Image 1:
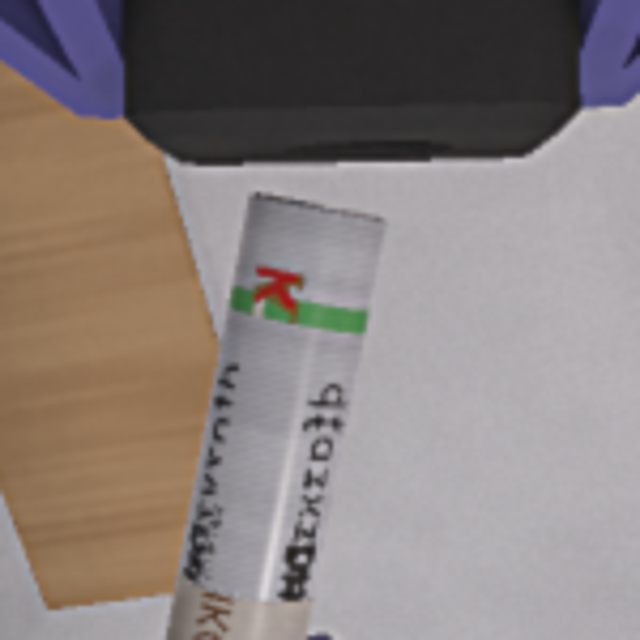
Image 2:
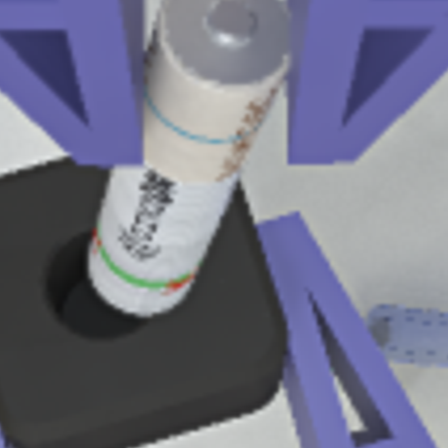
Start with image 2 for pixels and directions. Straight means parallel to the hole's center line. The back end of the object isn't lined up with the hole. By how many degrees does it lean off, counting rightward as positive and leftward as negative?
+12°

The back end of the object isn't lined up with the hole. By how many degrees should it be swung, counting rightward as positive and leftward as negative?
-12°

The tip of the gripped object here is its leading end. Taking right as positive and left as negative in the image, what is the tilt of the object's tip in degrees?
-12°

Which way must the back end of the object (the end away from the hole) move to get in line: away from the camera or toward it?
Toward it

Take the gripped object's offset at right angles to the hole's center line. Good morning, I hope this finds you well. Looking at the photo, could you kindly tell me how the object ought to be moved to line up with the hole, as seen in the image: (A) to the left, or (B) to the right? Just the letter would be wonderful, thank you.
A
